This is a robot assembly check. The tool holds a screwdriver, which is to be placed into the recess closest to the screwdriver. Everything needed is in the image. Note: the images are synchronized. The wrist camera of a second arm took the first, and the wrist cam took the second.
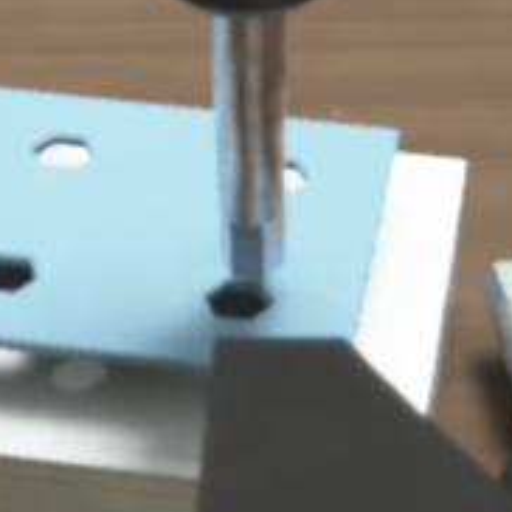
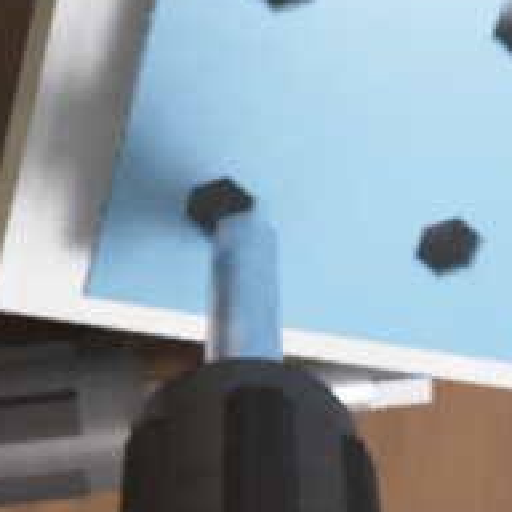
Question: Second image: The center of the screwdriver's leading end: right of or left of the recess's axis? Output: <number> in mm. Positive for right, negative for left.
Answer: 2.3
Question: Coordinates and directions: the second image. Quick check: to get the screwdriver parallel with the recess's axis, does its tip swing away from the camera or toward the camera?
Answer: Toward
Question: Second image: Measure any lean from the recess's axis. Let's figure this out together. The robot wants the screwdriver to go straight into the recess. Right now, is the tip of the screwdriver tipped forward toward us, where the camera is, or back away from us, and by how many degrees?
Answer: Back away from us, 3 degrees.
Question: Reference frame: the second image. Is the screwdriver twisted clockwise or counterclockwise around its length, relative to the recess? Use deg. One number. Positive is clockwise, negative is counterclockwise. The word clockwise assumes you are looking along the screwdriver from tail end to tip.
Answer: 0
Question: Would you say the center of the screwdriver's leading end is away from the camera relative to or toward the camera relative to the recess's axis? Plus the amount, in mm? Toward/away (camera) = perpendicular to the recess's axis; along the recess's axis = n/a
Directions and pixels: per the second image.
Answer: Away, 2.6 mm
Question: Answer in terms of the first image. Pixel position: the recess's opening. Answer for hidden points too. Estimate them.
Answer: (238,298)
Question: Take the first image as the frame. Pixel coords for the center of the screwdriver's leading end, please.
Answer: (252,261)
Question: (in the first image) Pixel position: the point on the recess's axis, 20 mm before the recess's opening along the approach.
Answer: (239,170)
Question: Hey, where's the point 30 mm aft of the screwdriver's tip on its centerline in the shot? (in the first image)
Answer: (249,74)
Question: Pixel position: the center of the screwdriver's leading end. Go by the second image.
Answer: (243,238)
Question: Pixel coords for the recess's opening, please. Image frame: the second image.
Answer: (218,209)
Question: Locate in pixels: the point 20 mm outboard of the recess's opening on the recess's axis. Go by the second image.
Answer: (236,292)
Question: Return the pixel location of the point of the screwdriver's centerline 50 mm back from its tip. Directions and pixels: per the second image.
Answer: (244,471)
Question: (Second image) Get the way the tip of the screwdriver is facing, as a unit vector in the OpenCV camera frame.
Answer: [0.00, -0.51, 0.86]
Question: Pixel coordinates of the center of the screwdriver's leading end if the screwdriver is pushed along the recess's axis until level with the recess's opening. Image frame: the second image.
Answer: (240,222)
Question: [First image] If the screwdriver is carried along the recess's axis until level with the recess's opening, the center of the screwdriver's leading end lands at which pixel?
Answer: (252,286)
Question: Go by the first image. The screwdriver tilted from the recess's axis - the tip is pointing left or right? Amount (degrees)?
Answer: Right, 1 deg
